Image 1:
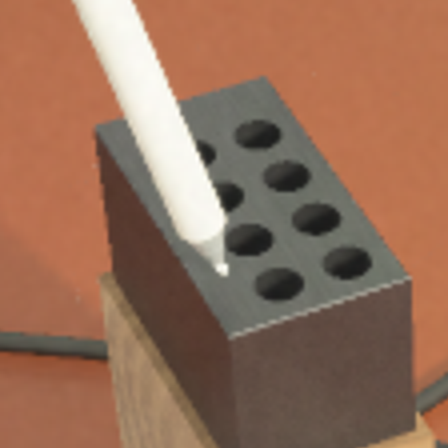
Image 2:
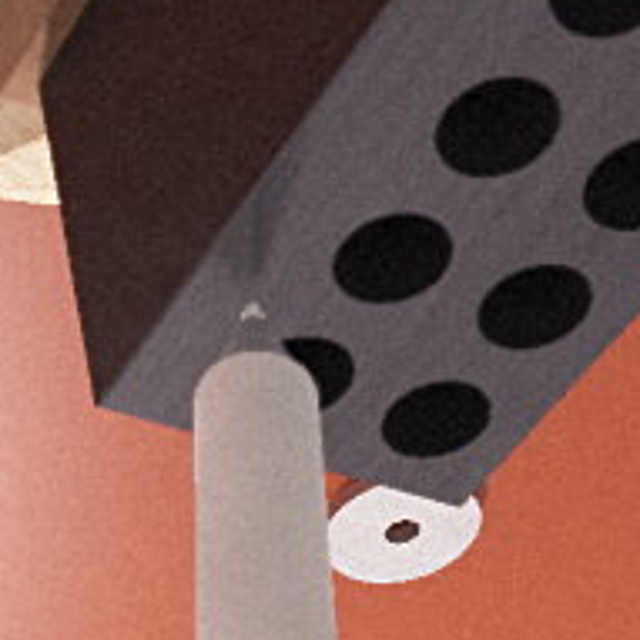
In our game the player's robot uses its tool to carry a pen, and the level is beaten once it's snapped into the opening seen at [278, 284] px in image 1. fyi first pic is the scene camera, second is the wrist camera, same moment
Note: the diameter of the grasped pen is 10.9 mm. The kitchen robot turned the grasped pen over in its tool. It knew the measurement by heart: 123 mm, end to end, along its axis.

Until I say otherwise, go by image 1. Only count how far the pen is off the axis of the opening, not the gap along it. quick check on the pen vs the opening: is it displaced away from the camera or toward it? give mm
away from the camera, 4 mm
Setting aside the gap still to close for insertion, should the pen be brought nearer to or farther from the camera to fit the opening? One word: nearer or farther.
nearer
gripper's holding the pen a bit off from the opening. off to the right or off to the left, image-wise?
to the left
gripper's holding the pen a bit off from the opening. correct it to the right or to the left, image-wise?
to the right
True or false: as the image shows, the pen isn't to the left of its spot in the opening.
False
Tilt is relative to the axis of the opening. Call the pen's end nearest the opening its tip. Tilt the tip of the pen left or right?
Left
